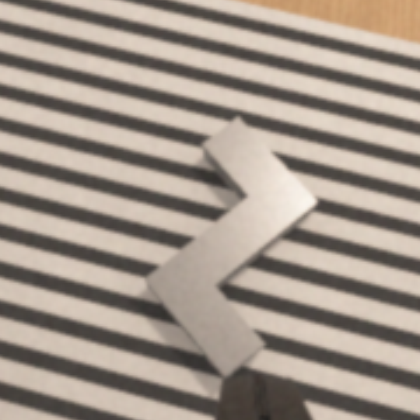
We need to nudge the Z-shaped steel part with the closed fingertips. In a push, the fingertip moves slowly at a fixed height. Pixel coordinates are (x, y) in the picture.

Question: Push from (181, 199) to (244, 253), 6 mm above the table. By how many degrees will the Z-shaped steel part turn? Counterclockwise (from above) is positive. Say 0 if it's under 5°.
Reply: 0
